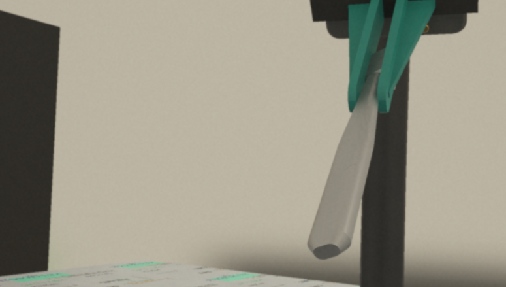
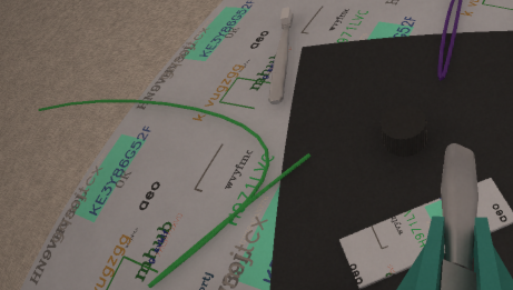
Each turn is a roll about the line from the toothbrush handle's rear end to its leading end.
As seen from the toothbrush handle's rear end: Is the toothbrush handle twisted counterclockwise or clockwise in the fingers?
clockwise
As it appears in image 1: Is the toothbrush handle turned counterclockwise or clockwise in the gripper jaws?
counterclockwise
